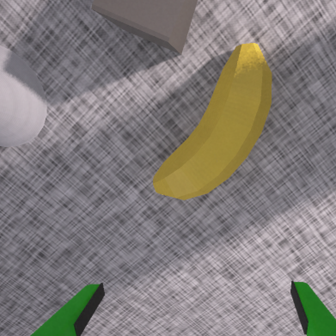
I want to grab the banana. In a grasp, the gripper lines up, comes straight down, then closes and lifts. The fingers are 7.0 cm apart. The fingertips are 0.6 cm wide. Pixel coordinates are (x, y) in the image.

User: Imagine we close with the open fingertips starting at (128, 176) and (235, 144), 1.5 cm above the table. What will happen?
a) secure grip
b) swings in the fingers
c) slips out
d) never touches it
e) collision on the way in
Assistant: e
